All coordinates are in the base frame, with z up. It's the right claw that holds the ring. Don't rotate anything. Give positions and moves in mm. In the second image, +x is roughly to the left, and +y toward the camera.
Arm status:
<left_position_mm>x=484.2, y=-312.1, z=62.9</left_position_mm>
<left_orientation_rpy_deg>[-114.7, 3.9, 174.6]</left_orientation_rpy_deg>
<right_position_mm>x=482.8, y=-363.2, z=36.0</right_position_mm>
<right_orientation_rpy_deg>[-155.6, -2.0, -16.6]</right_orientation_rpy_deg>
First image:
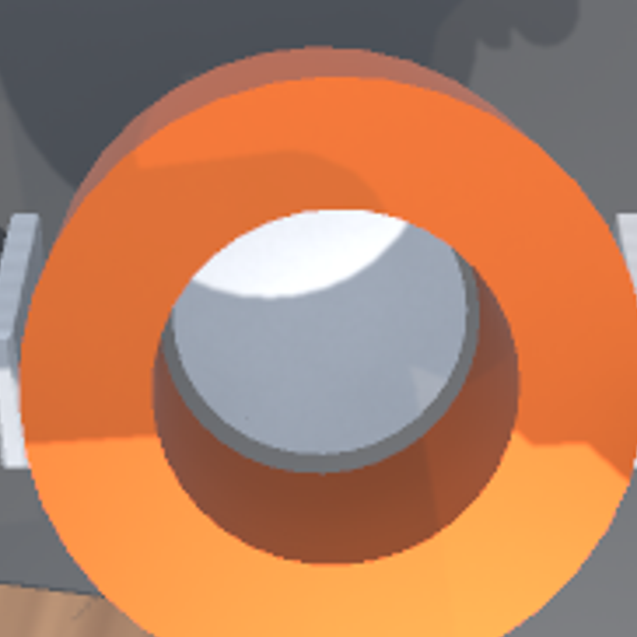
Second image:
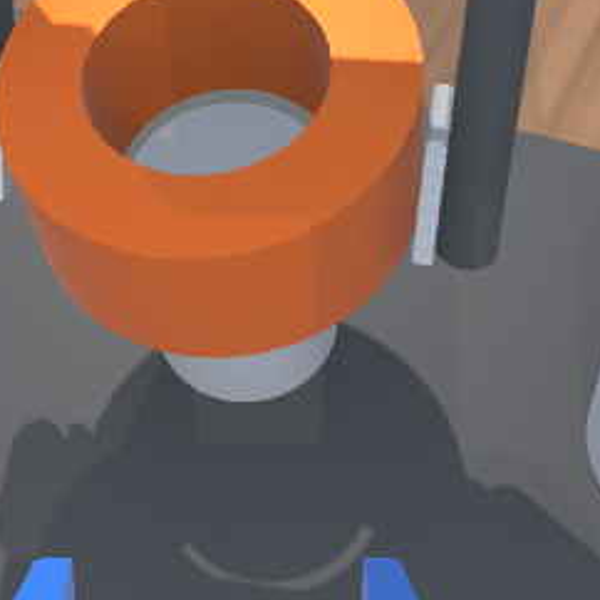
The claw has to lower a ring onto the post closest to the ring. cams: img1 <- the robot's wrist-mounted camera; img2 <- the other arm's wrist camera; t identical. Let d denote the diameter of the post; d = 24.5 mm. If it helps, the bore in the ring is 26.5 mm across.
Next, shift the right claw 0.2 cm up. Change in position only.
x=0.0, y=0.0, z=2.0
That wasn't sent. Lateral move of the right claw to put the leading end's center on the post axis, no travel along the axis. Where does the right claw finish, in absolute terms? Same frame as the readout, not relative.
x=482.8, y=-362.9, z=36.0
